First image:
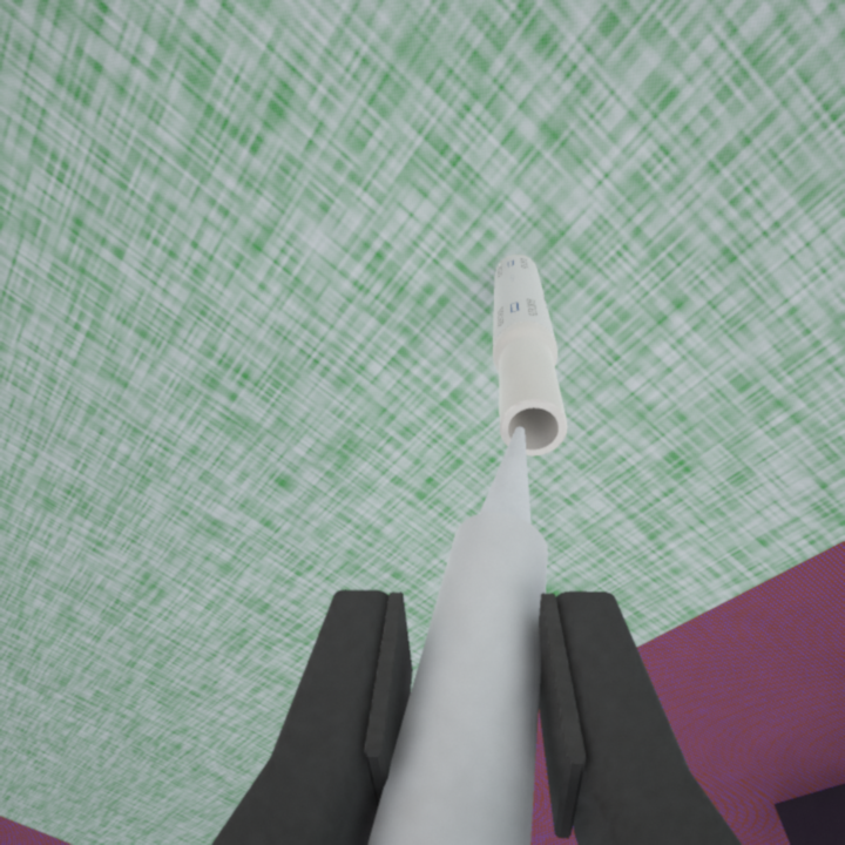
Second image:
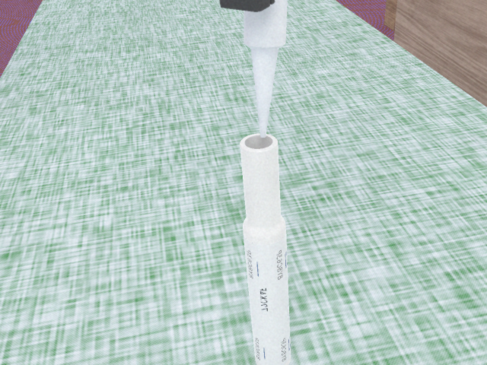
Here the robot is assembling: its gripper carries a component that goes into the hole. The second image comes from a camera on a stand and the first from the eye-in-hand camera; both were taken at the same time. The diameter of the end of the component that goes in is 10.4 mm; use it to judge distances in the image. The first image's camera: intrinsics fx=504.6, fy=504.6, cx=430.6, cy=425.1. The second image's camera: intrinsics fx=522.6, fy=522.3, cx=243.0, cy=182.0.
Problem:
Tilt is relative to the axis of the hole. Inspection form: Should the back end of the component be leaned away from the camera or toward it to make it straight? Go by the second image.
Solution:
The back end should be leaned 6° toward the camera.
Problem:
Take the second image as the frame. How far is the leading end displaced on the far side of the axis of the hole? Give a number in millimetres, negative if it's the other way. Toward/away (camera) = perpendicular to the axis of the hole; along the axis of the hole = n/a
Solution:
2.3
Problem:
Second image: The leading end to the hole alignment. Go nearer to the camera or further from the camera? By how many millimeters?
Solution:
nearer, 2.3 mm
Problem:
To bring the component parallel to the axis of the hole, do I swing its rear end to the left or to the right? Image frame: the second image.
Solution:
left
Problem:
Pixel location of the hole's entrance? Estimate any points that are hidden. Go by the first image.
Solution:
(533, 429)
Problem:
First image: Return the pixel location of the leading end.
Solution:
(519, 430)
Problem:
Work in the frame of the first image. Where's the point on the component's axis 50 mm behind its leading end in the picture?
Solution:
(489, 611)
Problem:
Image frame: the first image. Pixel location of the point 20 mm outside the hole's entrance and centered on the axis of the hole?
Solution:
(539, 483)
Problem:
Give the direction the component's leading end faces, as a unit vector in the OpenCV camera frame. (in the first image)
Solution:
[0.23, -0.51, 0.83]
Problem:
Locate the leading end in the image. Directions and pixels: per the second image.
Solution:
(263, 136)
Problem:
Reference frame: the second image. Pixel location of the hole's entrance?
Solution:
(258, 141)
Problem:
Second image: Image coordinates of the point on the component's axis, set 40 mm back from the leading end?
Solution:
(264, 34)
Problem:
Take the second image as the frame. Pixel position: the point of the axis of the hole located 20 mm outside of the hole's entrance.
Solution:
(255, 95)
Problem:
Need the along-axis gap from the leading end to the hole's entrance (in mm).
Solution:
0.9 mm
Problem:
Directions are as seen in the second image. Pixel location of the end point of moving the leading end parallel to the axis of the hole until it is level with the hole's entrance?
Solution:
(263, 138)
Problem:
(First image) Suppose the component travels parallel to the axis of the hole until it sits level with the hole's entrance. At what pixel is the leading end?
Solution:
(519, 428)
